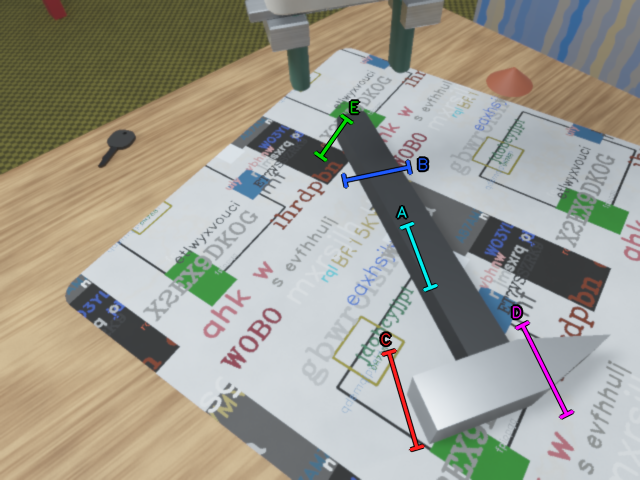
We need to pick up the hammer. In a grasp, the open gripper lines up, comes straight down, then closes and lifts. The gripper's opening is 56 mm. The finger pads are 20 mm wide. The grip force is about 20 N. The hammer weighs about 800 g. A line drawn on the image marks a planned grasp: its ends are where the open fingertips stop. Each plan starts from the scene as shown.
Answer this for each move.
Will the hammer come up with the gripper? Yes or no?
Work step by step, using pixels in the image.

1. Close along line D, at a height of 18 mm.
Open fingertips: [522, 325] and [566, 414]
Way in: clear.
The fingers overlap it by 13 mm from their tips.
They meet a corner or a slope.
That's too steep for friction to hold.
Answer: No

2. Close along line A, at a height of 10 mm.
Open fingertips: [407, 225] and [430, 287]
Way in: a finger hits the hammer at [413, 211].
Answer: No
